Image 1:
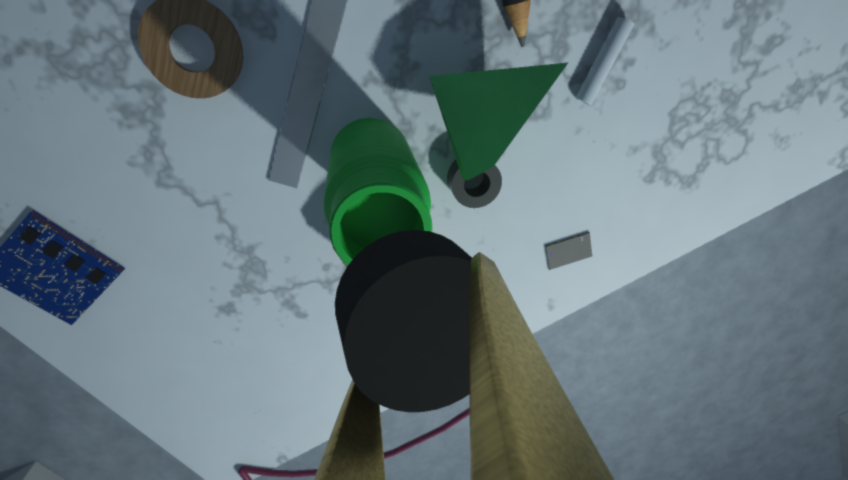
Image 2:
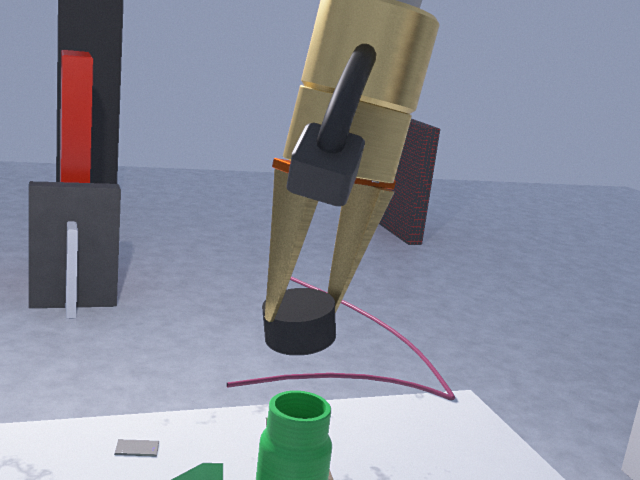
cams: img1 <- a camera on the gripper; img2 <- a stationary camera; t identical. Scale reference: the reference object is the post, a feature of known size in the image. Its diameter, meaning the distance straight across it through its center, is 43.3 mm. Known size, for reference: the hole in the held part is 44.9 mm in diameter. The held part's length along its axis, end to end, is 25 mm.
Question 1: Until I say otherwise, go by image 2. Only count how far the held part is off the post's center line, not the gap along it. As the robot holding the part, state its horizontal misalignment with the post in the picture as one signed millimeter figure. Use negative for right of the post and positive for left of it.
+5.3 mm

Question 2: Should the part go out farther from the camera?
No

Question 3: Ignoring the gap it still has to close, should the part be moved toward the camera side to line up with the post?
Yes

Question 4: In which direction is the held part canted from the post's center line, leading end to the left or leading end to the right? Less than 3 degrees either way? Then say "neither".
right

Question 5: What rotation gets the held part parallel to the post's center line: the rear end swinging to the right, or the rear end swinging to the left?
right

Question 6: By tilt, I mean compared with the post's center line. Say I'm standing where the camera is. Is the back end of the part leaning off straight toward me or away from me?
Toward
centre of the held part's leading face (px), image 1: (409, 300)
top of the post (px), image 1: (382, 232)
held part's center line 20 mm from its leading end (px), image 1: (426, 329)
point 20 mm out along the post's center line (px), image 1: (385, 254)
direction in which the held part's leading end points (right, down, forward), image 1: [-0.28, -0.30, 0.91]
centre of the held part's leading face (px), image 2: (300, 336)
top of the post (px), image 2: (300, 405)
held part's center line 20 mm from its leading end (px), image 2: (298, 310)
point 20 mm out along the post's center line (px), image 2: (303, 379)
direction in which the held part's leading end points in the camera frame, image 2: [0.05, 0.92, 0.39]
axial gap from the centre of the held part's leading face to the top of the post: 49.5 mm
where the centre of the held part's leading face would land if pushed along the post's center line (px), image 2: (293, 402)
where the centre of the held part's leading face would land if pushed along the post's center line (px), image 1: (395, 235)

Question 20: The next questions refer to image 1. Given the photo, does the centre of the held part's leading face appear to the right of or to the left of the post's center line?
right

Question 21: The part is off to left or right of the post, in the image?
Right
